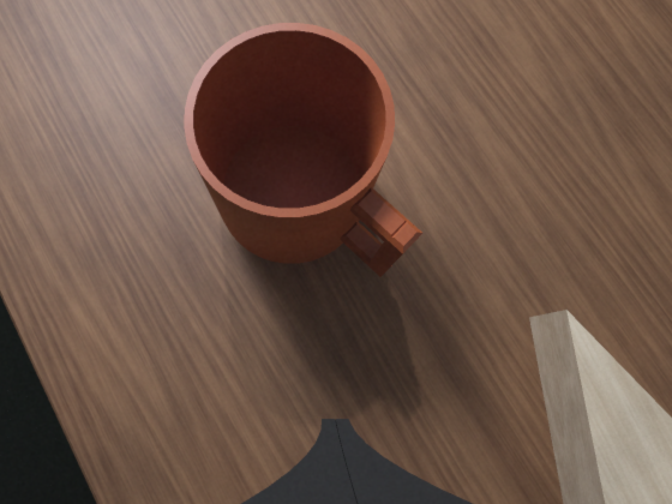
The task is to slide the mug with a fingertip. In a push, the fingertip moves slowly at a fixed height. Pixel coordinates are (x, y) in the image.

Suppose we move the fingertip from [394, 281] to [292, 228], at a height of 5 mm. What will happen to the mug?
It slides, and turns clockwise by about 25° (seen from above).
